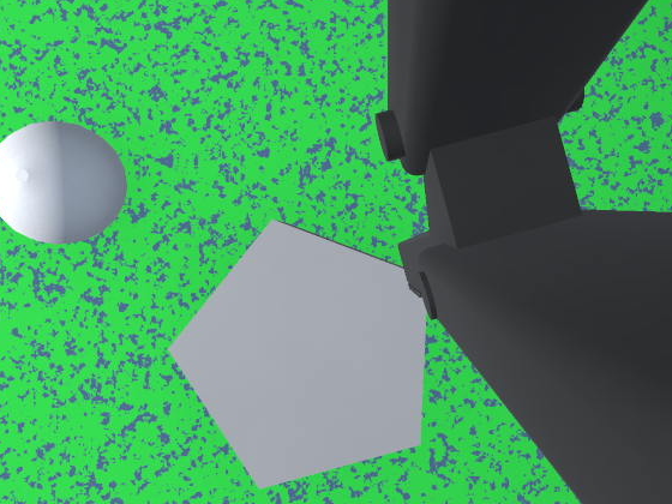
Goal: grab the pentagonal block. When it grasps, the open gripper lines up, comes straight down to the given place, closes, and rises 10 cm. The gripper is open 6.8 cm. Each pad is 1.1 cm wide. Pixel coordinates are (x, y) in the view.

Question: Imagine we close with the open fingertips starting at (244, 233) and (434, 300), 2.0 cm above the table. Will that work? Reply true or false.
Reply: true
